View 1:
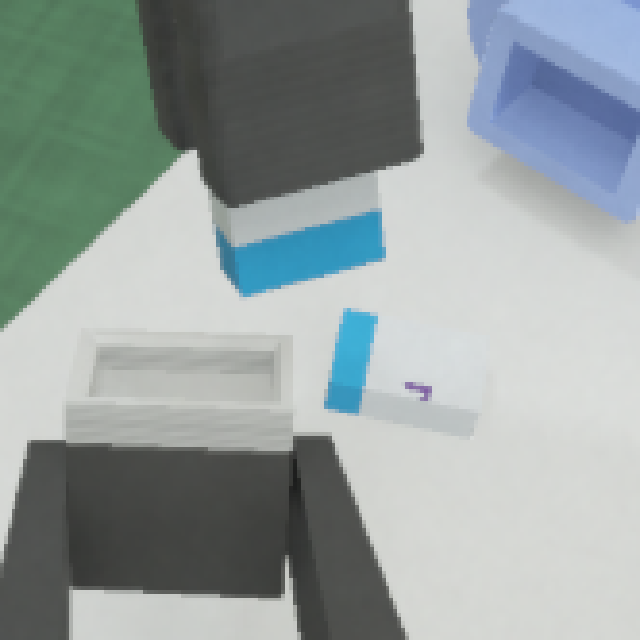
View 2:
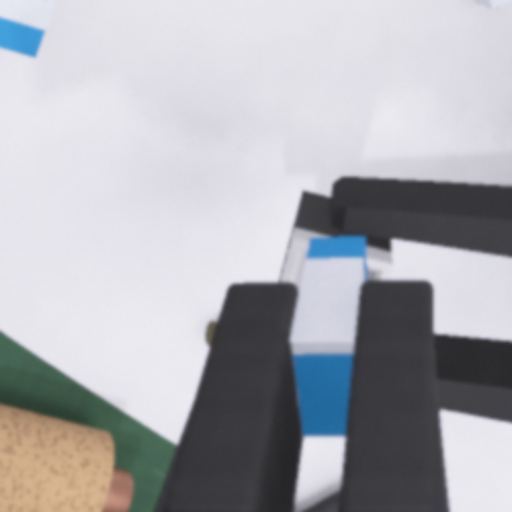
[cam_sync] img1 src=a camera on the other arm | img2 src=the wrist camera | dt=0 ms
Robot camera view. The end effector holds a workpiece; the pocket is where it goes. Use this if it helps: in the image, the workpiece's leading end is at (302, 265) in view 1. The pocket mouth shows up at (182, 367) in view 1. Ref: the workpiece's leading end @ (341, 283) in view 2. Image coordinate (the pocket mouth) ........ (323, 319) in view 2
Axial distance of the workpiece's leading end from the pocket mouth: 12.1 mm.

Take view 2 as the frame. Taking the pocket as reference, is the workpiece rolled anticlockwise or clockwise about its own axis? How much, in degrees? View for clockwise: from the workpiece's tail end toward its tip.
anticlockwise, 18.2 degrees
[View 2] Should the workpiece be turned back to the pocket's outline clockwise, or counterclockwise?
clockwise
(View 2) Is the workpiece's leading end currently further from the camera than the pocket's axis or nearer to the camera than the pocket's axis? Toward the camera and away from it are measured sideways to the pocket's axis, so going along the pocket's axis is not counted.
nearer
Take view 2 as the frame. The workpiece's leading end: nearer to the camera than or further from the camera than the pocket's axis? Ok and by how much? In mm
nearer, 11.6 mm
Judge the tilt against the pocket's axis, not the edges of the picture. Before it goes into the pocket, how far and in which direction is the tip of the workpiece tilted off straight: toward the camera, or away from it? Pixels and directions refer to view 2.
9.5° toward the camera
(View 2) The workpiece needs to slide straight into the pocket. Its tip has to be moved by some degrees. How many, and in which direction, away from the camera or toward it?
9.5 degrees, away from the camera.
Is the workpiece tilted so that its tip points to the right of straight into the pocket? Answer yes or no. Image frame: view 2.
yes
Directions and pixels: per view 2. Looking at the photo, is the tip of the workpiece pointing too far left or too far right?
It's pointing too far right.
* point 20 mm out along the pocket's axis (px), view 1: (183, 188)
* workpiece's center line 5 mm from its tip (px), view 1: (295, 219)
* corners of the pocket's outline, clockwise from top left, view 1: (97, 338), (273, 343), (273, 398), (86, 392)
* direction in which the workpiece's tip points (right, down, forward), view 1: [0.19, 0.87, 0.46]
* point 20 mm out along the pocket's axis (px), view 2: (317, 384)
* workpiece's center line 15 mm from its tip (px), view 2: (332, 349)
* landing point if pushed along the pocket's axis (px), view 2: (343, 250)
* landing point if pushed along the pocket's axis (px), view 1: (296, 371)
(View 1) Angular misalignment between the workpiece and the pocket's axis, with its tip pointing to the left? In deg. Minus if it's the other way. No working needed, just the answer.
-9.7
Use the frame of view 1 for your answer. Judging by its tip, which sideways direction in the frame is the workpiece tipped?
Right
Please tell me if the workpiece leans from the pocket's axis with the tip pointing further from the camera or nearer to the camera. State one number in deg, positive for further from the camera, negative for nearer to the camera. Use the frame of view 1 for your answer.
-0.3
